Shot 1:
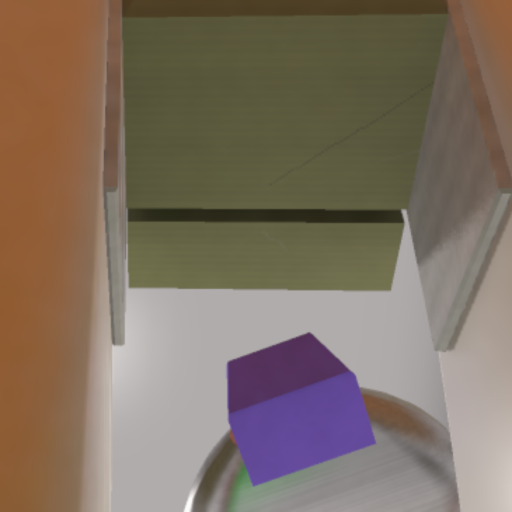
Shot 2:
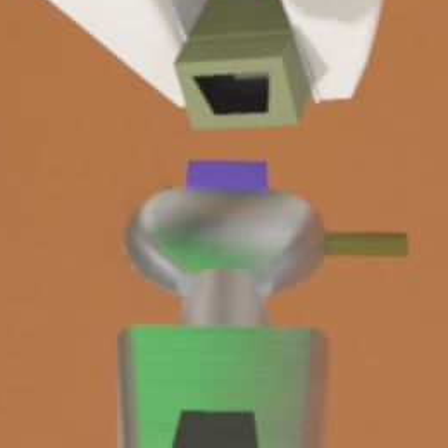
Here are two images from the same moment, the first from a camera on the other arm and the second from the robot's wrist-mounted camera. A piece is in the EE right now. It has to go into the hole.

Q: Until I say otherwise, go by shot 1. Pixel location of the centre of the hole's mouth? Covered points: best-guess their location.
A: [251, 223]
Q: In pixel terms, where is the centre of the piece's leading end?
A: [278, 368]
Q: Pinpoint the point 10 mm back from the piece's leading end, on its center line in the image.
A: [306, 450]
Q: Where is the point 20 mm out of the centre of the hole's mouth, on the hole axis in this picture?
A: [237, 389]
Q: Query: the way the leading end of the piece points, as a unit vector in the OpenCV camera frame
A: [-0.34, -0.84, -0.42]
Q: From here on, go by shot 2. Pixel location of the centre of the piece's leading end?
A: [227, 179]
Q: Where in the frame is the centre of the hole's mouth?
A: [235, 94]
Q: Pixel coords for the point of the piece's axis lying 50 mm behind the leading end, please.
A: [222, 382]
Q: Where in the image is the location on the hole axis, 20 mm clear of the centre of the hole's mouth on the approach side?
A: [200, 173]
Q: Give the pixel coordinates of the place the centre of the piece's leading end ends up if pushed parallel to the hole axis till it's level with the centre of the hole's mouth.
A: [259, 102]
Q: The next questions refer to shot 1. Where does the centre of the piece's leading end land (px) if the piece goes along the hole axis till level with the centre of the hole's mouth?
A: [297, 207]
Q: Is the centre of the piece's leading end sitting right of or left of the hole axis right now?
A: right
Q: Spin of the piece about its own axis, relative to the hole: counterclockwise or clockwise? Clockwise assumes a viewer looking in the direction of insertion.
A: clockwise
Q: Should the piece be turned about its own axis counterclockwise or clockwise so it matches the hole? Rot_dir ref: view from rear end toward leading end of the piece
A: counterclockwise
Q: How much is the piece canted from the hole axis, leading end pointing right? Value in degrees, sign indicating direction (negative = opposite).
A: -19
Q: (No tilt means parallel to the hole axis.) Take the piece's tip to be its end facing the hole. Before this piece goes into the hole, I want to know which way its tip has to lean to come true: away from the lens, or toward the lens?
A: Toward the lens
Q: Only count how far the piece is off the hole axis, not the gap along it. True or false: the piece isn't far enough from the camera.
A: False
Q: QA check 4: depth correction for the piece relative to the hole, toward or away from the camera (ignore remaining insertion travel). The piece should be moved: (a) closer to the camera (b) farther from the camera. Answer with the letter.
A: a
